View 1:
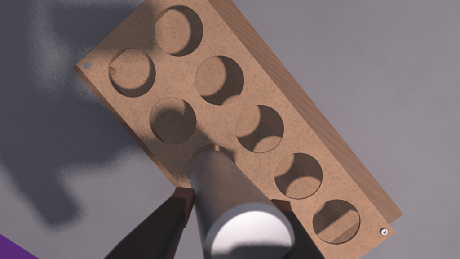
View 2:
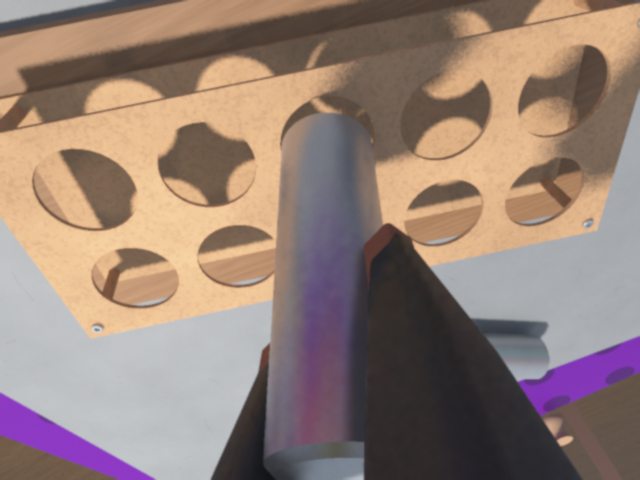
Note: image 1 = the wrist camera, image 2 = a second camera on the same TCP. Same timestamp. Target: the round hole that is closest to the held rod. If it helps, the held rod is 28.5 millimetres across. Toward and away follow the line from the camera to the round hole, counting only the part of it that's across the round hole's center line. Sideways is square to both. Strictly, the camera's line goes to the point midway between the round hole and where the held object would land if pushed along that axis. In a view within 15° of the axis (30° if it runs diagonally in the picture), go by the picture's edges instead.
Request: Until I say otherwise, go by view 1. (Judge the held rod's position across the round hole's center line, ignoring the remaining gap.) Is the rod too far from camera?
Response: Yes

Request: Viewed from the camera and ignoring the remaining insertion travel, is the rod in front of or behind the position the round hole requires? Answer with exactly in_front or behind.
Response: behind

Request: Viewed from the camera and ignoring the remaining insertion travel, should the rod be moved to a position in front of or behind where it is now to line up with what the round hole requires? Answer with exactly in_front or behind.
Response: in_front

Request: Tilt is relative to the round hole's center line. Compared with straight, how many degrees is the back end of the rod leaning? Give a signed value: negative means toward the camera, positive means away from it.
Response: -6°

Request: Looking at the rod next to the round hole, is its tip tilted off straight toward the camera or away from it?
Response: Its tip is tilted off away from the camera.

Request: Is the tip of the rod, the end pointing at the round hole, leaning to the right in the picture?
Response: No
